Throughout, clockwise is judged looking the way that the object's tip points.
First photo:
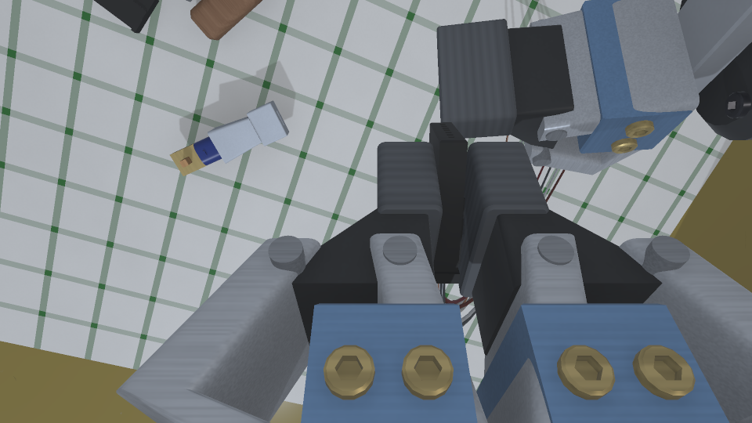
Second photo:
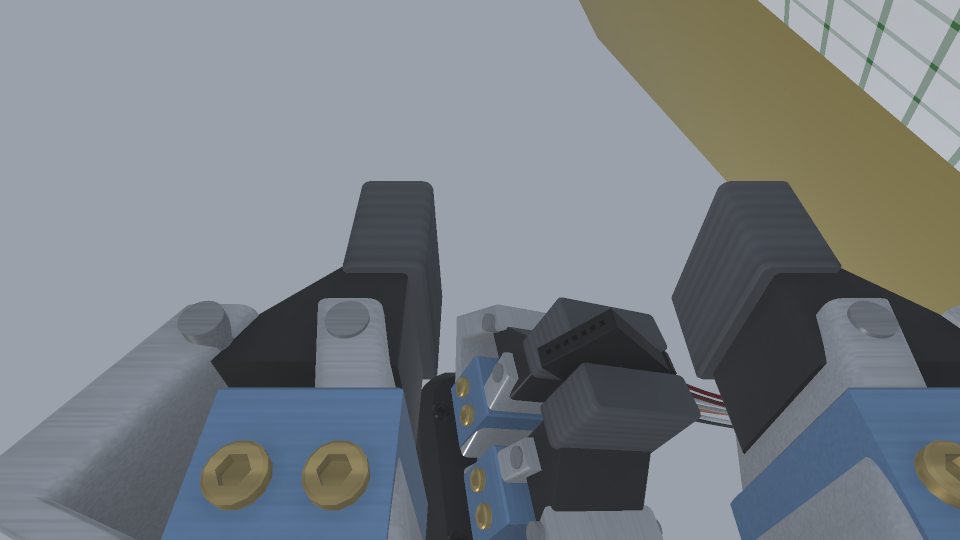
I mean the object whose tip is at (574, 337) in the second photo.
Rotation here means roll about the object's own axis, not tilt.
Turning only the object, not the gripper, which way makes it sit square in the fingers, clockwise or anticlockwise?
clockwise
